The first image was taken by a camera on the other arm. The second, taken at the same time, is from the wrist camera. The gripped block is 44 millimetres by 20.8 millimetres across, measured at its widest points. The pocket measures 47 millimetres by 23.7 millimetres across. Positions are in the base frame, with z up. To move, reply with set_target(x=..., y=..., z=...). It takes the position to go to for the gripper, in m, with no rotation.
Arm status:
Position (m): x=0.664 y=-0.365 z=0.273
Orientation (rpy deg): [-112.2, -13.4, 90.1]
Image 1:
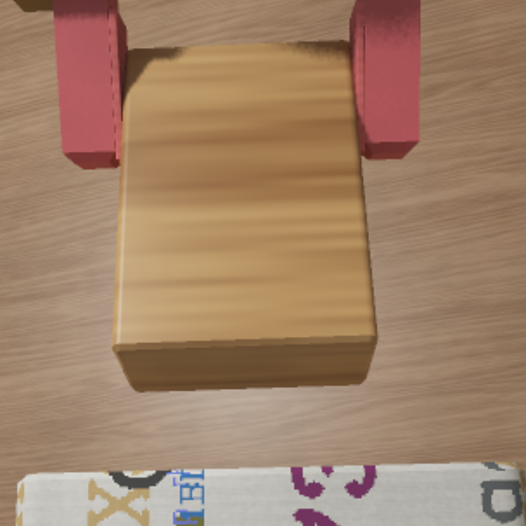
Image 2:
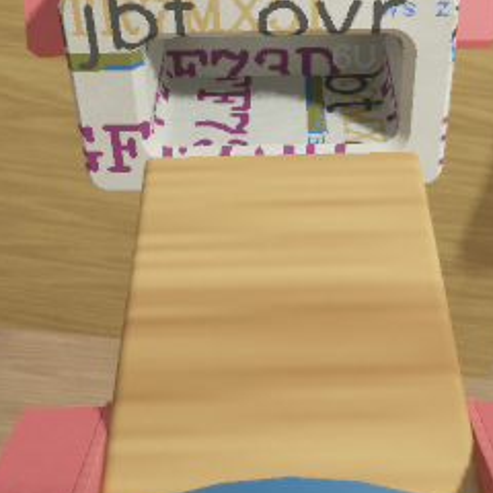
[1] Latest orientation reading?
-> [-112.2, -13.4, 90.1]

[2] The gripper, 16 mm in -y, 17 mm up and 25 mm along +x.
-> set_target(x=0.689, y=-0.381, z=0.290)
